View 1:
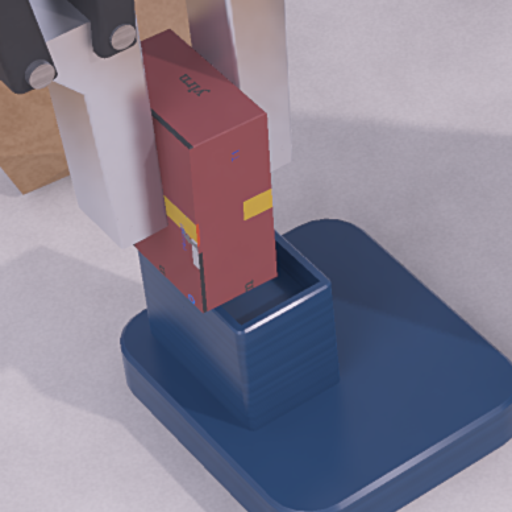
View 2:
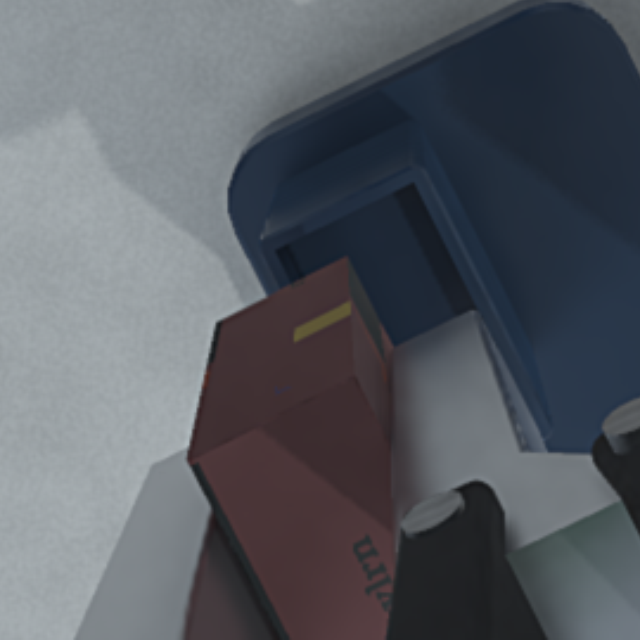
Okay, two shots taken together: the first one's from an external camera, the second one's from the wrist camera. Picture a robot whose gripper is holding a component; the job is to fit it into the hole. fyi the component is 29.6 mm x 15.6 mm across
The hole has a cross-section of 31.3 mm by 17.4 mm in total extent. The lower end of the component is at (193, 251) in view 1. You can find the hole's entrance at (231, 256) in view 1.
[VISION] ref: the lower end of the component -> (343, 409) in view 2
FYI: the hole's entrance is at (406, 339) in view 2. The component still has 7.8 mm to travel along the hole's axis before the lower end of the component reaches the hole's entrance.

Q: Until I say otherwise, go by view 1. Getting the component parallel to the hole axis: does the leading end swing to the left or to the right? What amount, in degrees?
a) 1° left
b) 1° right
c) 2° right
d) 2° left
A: c
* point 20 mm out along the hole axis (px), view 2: (409, 407)
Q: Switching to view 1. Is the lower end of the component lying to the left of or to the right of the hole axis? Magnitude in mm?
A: left, 6.6 mm
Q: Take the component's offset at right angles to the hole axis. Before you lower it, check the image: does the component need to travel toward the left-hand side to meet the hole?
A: No
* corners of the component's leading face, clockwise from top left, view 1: (111, 225), (184, 190), (277, 277), (203, 314)
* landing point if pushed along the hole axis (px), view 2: (345, 383)
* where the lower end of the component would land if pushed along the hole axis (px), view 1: (198, 281)
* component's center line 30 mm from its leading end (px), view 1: (182, 121)
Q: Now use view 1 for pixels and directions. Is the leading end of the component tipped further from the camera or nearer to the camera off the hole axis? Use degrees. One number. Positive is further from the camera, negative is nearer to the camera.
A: -1
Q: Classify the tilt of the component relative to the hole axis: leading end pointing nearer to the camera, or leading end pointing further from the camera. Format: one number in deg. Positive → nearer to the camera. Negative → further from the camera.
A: 1
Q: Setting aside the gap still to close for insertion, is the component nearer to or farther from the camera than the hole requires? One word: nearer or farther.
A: nearer
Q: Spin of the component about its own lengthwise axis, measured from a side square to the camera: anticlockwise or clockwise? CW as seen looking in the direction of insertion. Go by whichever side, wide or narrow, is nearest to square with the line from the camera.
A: anticlockwise
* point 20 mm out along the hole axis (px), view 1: (221, 175)
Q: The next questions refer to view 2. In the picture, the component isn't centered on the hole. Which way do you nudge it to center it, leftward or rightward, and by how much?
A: Rightward, 6.7 mm
